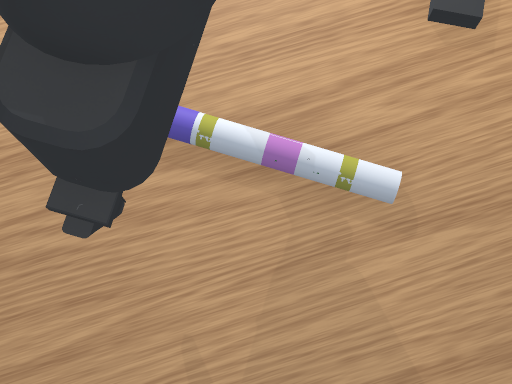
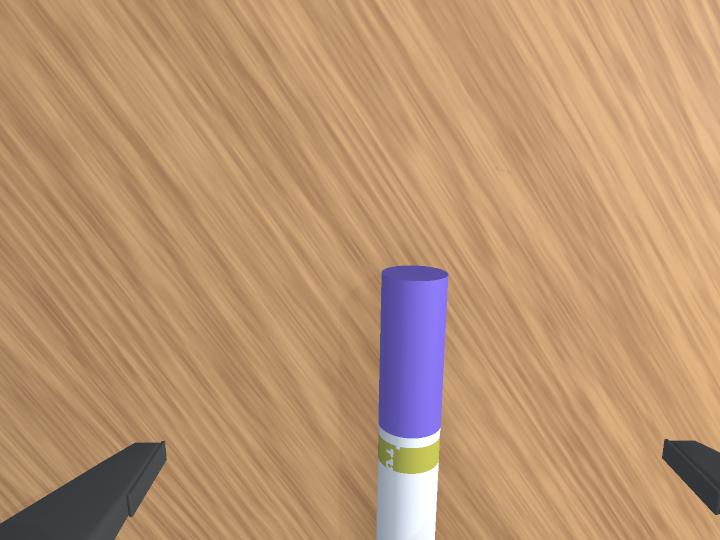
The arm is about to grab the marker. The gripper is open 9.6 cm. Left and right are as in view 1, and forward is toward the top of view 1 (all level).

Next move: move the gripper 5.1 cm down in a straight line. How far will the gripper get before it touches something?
About 4.4 cm
